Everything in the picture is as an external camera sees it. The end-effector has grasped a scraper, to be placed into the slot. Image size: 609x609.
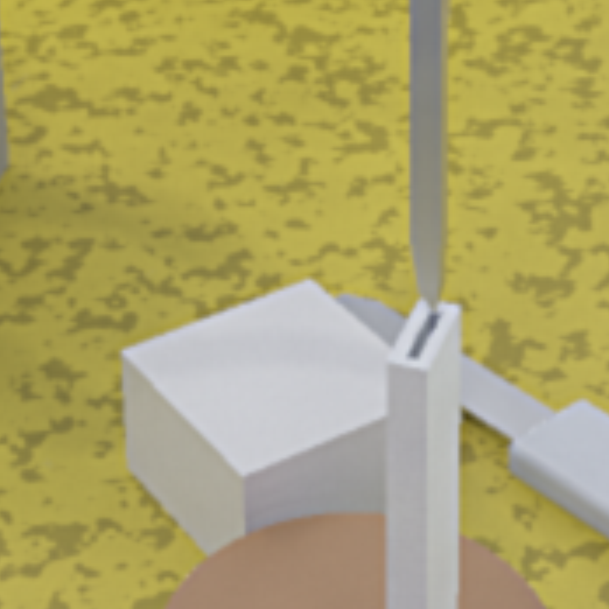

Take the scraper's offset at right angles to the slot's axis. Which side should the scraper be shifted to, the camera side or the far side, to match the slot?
The camera side, 3 mm.
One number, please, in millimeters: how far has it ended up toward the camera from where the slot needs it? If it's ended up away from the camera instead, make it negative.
-3 mm
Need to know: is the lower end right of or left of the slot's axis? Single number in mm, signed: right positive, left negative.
1
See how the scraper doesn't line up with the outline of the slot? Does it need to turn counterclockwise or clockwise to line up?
clockwise
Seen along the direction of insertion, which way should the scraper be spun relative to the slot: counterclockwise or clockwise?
It should be spun clockwise.
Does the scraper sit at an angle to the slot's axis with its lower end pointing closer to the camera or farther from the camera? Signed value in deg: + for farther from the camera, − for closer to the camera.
0
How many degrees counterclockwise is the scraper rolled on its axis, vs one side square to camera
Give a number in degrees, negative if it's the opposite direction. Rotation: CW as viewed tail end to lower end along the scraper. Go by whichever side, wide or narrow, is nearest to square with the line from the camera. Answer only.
23
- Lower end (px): [427, 302]
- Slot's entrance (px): [424, 333]
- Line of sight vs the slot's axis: 55 deg
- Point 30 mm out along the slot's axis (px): [424, 167]
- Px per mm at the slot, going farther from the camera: 3.8
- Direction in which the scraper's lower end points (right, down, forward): [0.03, 0.93, 0.36]
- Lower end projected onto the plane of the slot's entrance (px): [427, 321]
